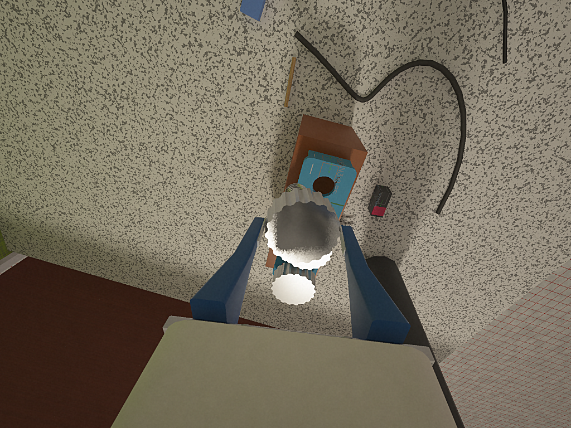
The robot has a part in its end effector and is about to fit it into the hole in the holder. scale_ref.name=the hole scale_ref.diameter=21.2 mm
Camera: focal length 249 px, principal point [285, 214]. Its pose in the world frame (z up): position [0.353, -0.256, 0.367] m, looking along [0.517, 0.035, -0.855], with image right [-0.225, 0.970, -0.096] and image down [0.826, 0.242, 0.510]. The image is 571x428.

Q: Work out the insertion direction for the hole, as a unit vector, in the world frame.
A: [0.00, 0.00, -1.00]

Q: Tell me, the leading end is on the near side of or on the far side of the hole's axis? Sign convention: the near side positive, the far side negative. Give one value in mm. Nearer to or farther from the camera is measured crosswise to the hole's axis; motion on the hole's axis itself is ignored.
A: 7.4

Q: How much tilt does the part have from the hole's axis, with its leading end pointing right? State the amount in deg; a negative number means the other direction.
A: -8

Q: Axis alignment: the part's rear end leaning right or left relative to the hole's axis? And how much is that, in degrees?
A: 8° right

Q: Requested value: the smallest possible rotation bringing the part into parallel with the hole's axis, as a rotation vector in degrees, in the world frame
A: [8, 2, 0]

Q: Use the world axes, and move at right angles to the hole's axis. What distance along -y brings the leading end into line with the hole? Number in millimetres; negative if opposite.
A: -25.6

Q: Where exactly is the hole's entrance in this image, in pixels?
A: [323, 186]

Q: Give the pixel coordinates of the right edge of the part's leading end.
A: [306, 193]

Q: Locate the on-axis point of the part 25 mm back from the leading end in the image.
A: [298, 207]

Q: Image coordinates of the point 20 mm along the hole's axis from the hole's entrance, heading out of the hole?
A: [324, 196]

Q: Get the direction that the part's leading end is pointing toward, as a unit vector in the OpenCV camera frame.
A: [-0.04, -0.50, 0.86]

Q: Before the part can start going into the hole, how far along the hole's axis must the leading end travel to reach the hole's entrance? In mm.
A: 30.8 mm

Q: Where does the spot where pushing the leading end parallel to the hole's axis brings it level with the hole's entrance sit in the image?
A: [297, 179]

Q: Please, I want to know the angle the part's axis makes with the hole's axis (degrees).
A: 8
